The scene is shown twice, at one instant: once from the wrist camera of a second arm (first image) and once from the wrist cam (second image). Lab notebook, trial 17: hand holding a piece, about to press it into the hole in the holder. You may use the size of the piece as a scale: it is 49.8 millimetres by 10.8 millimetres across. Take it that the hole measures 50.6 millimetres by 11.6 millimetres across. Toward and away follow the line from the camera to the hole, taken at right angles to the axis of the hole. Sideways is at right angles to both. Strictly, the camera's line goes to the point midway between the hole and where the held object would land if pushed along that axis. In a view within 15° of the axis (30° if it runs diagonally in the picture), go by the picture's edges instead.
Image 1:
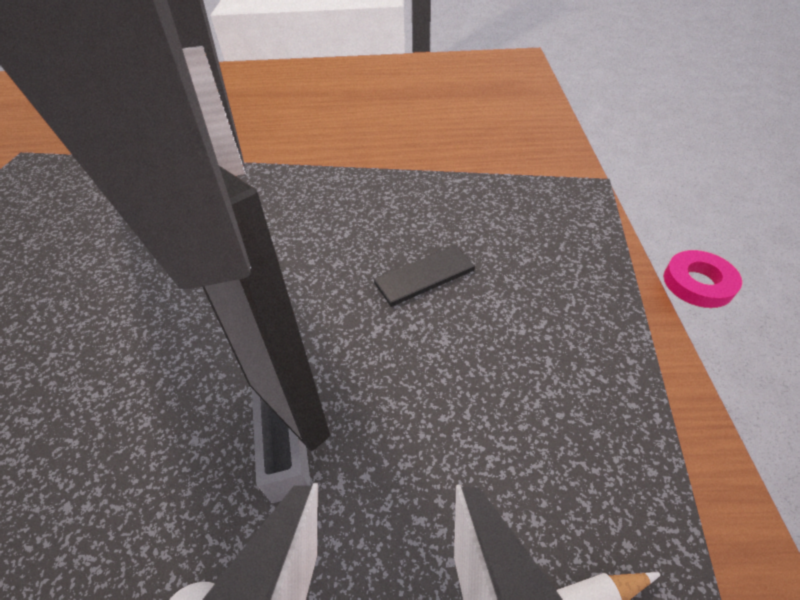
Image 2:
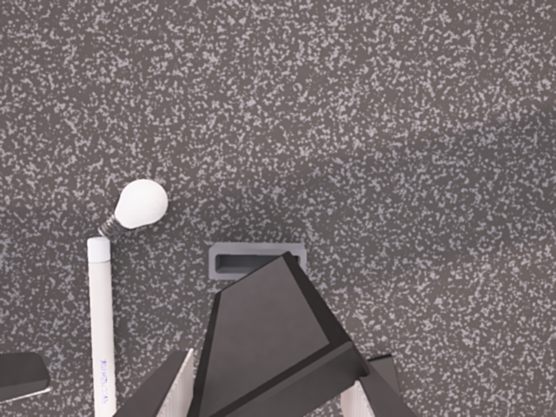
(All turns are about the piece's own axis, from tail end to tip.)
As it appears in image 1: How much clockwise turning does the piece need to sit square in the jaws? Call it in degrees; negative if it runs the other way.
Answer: 31
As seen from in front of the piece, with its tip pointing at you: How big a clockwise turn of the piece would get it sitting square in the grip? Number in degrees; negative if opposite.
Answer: -31
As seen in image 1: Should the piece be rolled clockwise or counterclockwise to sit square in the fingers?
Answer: Clockwise
